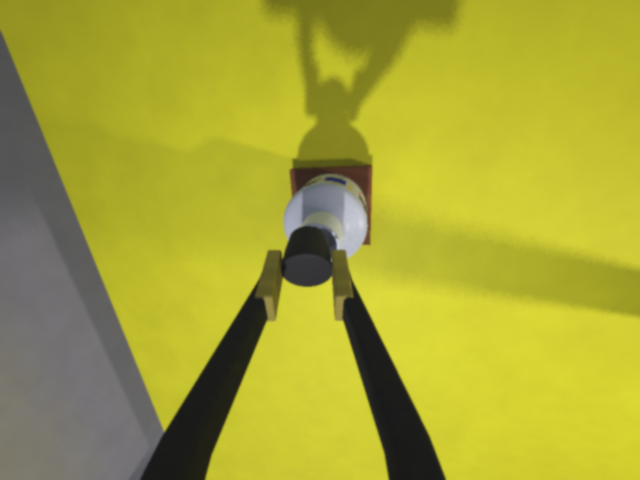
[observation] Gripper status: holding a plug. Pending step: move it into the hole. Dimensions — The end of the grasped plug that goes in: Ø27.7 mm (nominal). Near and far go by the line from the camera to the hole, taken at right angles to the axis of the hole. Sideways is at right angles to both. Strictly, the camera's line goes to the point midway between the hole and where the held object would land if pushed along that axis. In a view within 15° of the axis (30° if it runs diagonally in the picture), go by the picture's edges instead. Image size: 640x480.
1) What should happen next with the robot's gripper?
Swing the plug's back end 16° left and 16° to the near side, pivoting on its leading end. Shift the plug 6.5 mm right and 5.5 mm to the far side. Then guide it straight in.
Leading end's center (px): (308, 240)
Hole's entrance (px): (316, 245)
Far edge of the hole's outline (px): (308, 261)
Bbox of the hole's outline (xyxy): [296, 226, 336, 263]
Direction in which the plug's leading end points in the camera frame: [-0.01, -0.70, 0.72]
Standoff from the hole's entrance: 8.8 mm
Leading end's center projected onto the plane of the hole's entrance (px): (310, 234)
